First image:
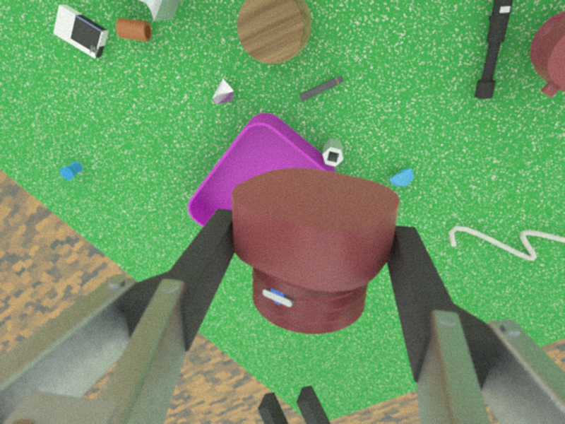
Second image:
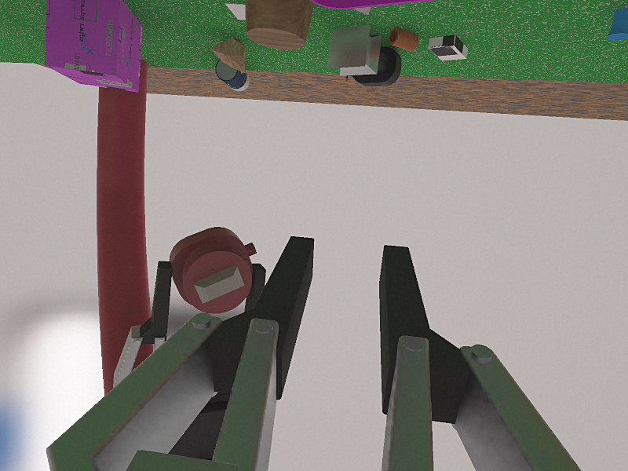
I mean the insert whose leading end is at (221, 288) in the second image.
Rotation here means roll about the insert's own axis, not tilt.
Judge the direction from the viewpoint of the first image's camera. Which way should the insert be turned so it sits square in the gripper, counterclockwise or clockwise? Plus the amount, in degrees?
counterclockwise, 26.4°
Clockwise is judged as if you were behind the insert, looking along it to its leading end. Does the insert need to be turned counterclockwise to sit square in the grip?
yes
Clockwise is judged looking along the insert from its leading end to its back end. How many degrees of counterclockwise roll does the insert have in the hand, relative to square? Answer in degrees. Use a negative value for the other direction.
26.4
